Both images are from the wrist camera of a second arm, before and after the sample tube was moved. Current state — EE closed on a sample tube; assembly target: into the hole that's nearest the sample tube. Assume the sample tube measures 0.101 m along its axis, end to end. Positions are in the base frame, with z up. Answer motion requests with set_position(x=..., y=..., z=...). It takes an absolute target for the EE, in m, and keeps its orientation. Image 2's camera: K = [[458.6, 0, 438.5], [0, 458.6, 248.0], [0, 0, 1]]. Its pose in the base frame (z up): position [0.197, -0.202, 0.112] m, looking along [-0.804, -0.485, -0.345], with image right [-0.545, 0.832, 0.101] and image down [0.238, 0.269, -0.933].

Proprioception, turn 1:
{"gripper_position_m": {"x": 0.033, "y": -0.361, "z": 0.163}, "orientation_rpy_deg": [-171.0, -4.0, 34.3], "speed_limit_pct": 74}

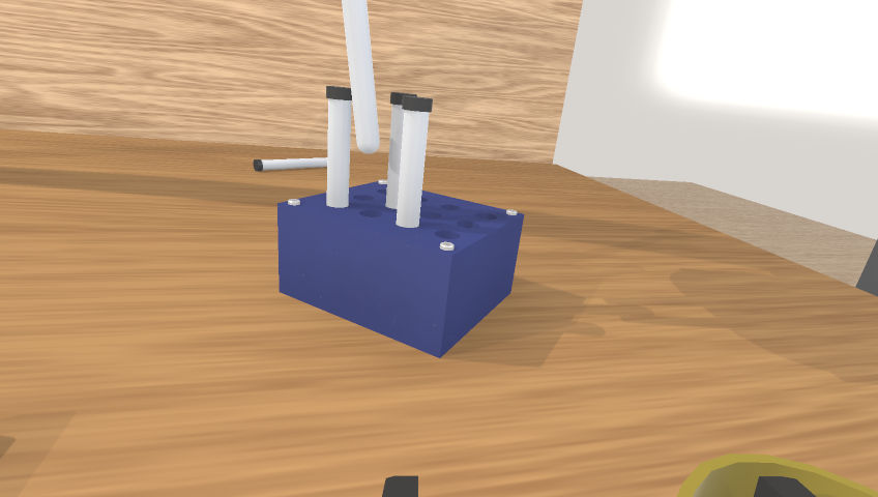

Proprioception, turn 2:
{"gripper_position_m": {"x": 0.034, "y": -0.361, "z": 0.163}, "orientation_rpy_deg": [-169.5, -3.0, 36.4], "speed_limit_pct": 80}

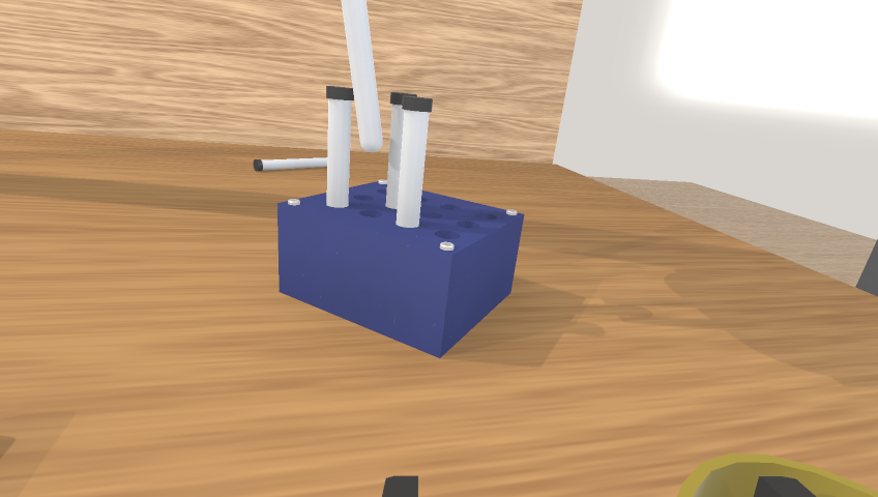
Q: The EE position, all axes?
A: {"x": 0.034, "y": -0.361, "z": 0.163}

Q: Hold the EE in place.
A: set_position(x=0.034, y=-0.361, z=0.163)

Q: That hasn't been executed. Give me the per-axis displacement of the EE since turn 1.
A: {"x": 0.001, "y": 0.000, "z": 0.000}
